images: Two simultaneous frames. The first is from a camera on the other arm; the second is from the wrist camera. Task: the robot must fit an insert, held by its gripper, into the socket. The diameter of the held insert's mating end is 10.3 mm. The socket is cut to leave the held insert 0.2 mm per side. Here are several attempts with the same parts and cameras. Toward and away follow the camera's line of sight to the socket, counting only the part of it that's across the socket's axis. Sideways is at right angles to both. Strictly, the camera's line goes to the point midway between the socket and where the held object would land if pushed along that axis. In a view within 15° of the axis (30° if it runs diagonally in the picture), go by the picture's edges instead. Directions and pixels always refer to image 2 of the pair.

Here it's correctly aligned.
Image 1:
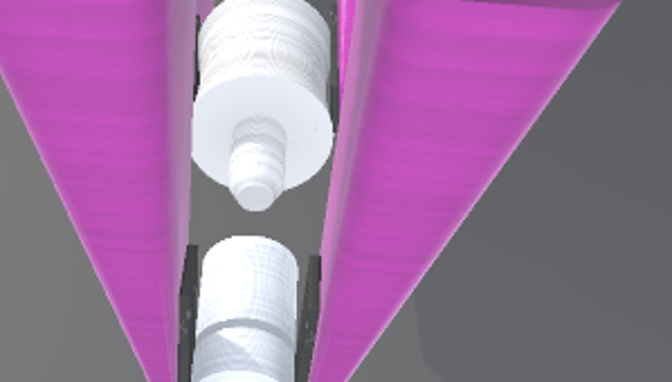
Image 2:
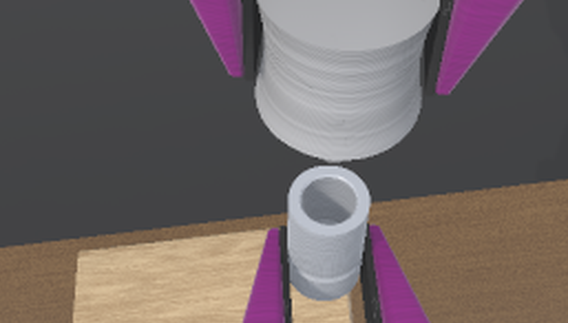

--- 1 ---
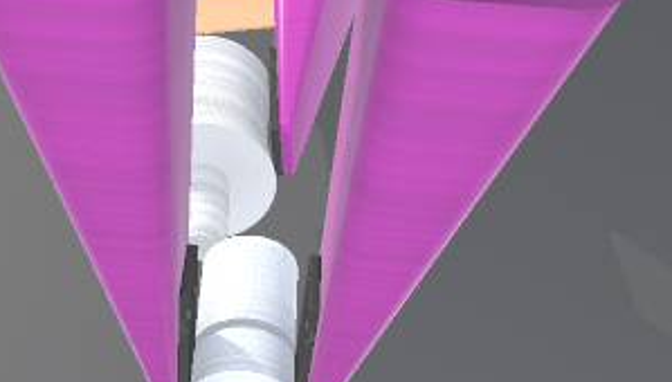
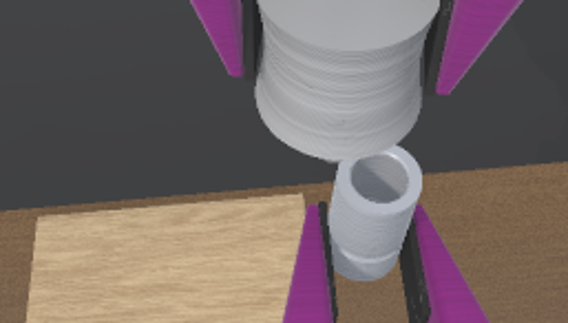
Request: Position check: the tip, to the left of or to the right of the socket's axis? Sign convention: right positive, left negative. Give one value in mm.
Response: -9.4
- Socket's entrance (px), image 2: (380, 176)
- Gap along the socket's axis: 6.1 mm

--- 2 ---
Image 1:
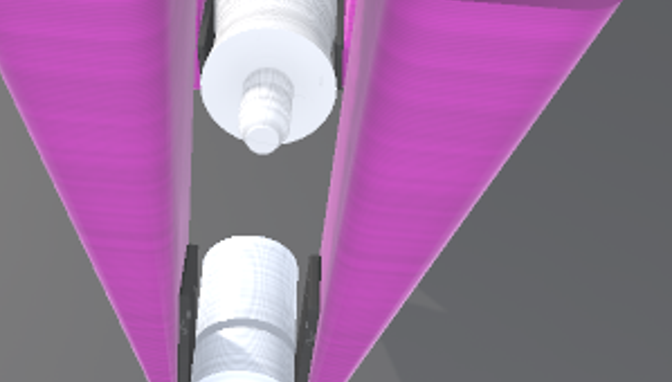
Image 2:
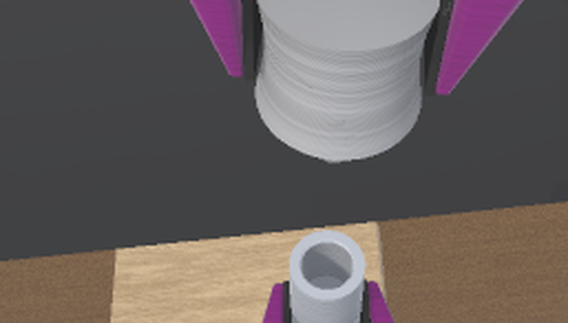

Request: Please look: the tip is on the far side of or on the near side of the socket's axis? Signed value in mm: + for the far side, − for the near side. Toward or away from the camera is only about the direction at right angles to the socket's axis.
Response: 4.0

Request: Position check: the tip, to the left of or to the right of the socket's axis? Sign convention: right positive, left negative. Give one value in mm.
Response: 0.4
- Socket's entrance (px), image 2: (327, 264)
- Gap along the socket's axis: 37.1 mm

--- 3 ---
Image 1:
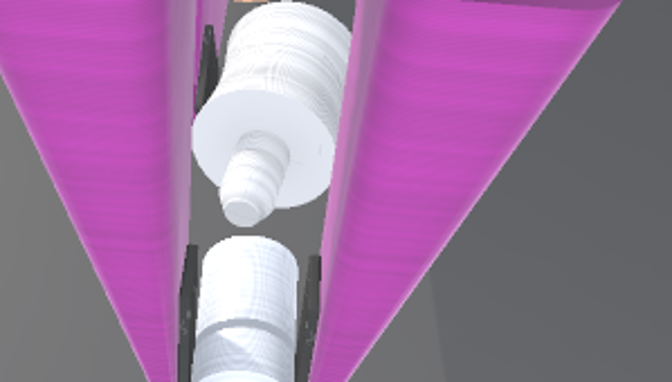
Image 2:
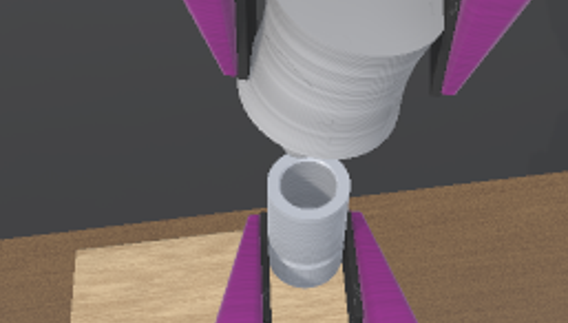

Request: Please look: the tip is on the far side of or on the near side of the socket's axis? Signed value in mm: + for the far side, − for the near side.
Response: -0.1

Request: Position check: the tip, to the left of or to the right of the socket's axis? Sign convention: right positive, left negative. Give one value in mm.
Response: -2.2
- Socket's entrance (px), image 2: (308, 183)
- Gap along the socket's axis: 12.8 mm

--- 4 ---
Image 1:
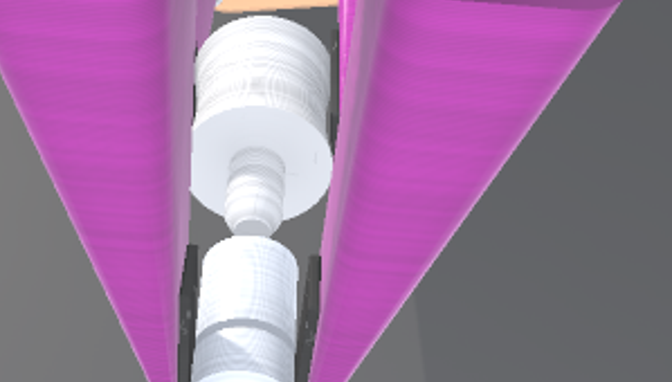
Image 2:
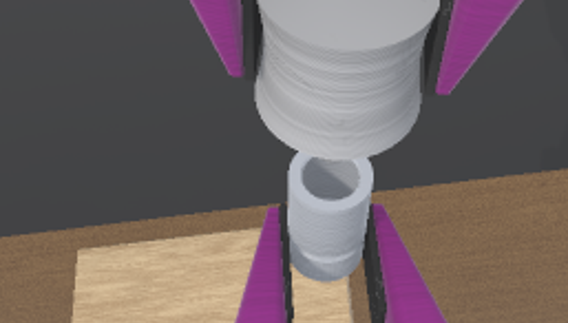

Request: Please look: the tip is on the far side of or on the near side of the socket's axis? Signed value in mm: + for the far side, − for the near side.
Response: -0.1

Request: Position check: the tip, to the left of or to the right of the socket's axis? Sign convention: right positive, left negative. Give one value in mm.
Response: -0.1
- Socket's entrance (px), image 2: (331, 174)
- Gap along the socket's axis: 8.5 mm

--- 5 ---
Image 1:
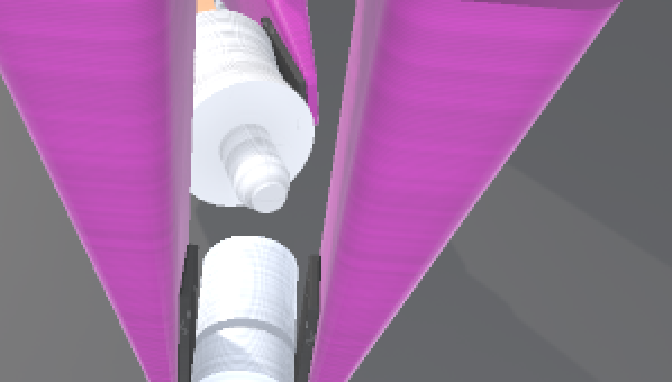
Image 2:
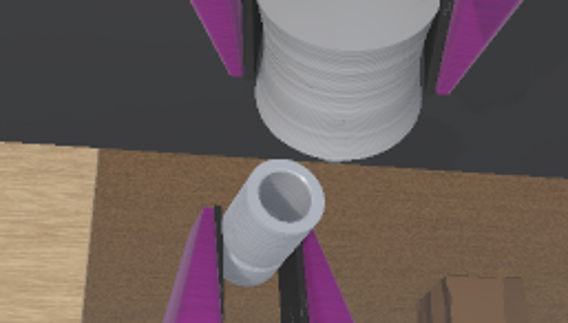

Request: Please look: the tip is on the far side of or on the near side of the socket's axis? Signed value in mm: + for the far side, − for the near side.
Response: 2.3

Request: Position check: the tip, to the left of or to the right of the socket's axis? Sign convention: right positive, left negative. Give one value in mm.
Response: 1.7
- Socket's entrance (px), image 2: (286, 195)
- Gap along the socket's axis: 18.0 mm
